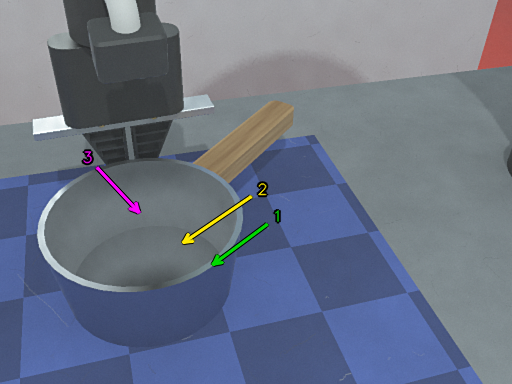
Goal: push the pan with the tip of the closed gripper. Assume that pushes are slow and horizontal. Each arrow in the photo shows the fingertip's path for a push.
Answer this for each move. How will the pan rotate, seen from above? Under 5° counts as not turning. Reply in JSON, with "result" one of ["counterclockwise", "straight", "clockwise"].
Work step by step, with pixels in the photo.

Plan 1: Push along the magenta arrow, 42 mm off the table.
Center of mass: (156, 248)
Path: (97, 168) to (138, 211)
Looking along the push, its line passes 2 mm right of the center of mass.
That leaves almost no lever to turn it.
Answer: {"result": "straight"}
